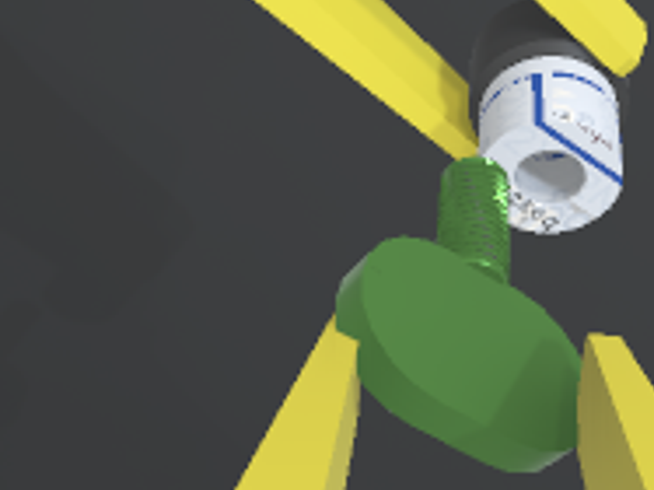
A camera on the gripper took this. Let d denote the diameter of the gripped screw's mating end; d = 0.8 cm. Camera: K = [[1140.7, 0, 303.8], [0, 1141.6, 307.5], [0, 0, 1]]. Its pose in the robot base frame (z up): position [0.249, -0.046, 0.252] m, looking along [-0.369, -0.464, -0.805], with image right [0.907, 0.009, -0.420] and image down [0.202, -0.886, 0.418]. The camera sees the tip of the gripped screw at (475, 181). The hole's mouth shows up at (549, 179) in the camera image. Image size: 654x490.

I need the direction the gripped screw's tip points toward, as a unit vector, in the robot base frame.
[-0.28, 0.32, -0.91]
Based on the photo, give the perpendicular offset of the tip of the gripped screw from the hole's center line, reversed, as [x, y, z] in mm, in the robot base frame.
[8.1, -3.1, -3.5]
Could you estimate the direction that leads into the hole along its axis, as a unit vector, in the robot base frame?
[-0.28, 0.32, -0.91]
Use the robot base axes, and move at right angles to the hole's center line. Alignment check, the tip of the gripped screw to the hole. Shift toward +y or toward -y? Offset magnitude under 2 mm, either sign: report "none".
-y
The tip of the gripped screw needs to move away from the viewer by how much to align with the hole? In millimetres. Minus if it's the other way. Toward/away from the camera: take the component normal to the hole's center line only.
4.0
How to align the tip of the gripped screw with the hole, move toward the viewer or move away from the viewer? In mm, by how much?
4.0 mm away
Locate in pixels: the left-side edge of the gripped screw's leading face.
(441, 181)
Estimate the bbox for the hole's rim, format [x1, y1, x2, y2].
[514, 151, 584, 205]
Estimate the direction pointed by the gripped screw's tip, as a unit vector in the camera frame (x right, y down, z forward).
[0.13, -0.72, 0.69]
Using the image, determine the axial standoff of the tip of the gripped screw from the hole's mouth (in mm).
5.1
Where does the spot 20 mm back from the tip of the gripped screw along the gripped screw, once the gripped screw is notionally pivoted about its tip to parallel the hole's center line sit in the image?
(469, 306)
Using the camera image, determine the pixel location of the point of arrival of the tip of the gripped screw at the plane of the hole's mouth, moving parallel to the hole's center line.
(476, 153)
